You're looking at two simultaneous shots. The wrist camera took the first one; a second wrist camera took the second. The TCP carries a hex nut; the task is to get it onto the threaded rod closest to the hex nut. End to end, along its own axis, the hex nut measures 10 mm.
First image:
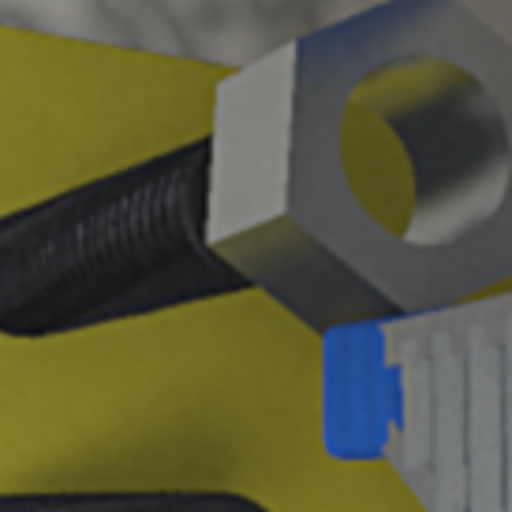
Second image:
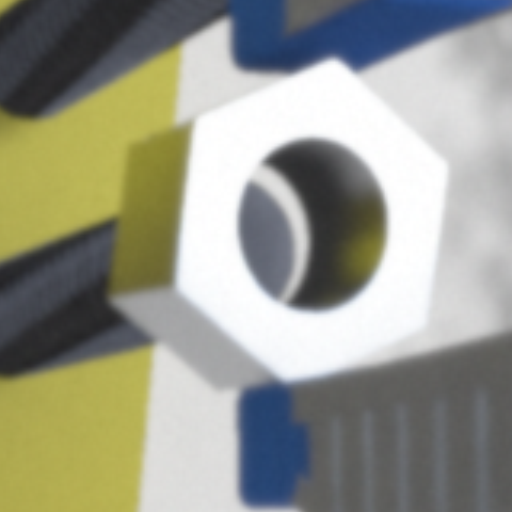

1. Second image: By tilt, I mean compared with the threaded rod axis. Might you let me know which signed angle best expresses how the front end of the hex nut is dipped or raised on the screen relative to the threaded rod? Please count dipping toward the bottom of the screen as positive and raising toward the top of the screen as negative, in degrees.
-3°
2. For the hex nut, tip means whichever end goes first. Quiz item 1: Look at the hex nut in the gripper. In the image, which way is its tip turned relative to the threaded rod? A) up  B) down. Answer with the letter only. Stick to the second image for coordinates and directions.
A
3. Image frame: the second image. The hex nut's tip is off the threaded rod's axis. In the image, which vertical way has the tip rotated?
Up
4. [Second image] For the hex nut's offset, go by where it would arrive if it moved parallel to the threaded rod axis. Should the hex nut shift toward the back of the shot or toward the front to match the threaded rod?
Toward the back
